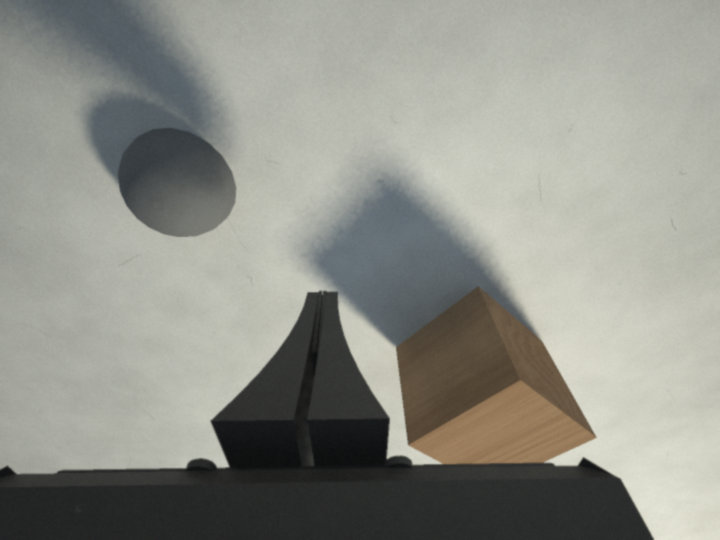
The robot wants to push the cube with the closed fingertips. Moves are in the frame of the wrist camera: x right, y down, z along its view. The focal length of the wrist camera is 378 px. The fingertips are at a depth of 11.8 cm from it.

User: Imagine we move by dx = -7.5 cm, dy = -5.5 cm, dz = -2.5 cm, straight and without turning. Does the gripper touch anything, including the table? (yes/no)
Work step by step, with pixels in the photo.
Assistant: Path of the gripper's tip: (324, 312) to (9, 98)
Height above the table: 4.2 cm to 3.0 cm
Nothing is in the way.
Answer: no

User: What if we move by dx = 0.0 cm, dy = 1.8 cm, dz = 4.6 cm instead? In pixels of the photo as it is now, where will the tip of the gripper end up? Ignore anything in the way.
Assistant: (333, 340)

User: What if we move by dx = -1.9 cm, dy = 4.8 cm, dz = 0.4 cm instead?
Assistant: (265, 460)

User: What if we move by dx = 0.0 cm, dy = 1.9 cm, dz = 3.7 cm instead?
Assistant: (332, 348)

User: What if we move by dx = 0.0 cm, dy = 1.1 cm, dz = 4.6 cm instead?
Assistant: (334, 324)

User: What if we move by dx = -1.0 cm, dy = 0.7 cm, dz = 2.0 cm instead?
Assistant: (301, 323)

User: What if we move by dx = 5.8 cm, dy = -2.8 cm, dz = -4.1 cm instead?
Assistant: (592, 198)

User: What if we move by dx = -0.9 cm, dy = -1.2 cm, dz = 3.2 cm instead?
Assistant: (309, 273)
